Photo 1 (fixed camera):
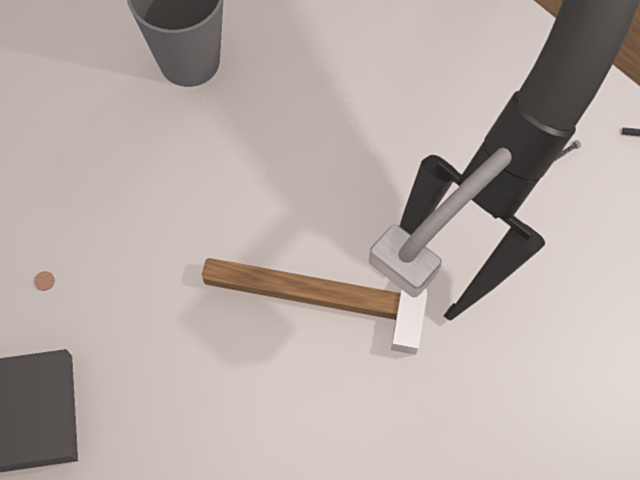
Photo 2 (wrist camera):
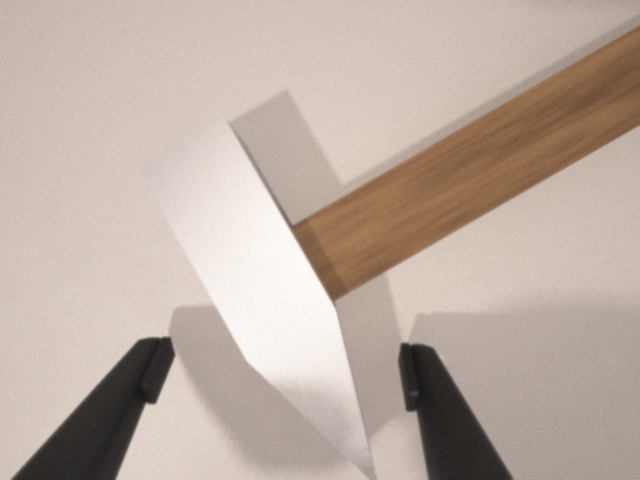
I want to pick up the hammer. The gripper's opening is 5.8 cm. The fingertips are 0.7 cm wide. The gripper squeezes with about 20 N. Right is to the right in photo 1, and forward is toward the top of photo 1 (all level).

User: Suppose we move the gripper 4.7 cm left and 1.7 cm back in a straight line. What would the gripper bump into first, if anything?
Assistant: The hammer
